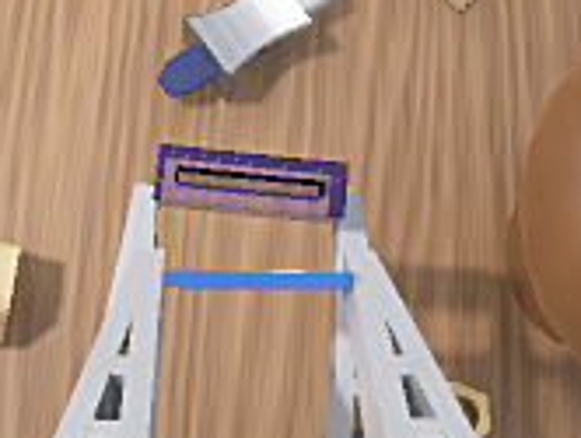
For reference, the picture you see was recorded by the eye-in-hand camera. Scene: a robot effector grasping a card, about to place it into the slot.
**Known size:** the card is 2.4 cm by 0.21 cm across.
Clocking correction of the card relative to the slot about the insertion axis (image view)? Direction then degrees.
CW 5 deg

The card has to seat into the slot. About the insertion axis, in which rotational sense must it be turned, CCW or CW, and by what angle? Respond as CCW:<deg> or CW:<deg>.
CW:5

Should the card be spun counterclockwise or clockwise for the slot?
Clockwise

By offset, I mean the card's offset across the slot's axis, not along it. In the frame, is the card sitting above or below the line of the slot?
Below
